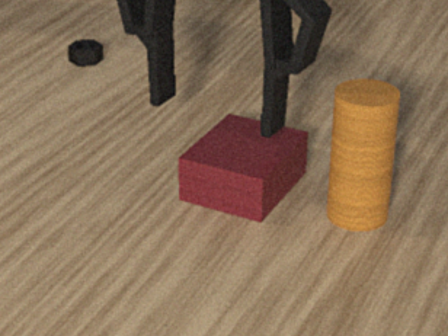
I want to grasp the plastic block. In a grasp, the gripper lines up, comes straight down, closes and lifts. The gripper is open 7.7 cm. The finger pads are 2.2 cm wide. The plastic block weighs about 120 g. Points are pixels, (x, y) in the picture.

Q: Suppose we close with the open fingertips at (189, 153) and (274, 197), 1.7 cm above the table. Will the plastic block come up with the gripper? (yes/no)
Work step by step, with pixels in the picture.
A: Way in: clear.
The fingers overlap it by 1.4 cm from their tips.
Width at the pads: 6.7 cm
Once gripped, the pads press on it about 10° from head-on.
Weight: about 120 g
Center of mass: (244, 165), 1.9 cm horizontally from the middle of where it's gripped
The pads can hold that.
Answer: yes
